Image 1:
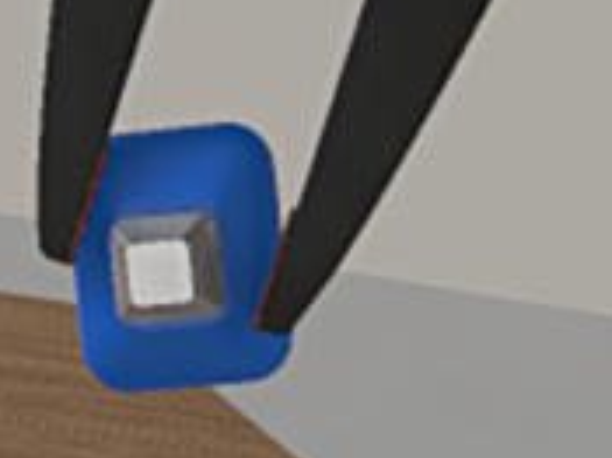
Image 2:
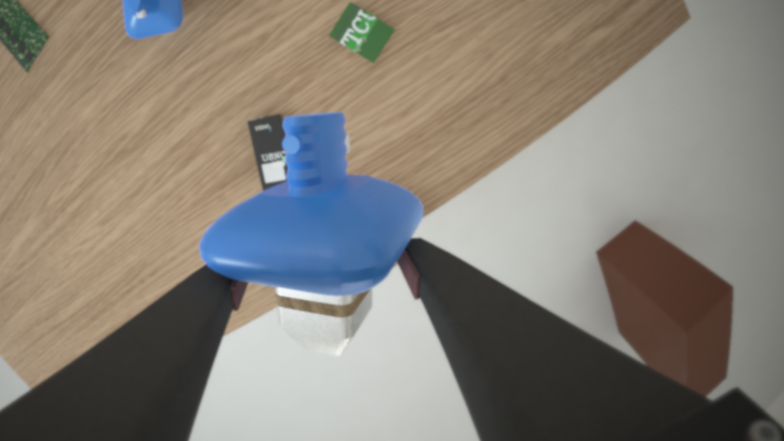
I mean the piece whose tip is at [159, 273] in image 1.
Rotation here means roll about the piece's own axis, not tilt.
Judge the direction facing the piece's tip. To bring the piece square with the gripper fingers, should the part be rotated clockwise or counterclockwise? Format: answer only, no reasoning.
Clockwise
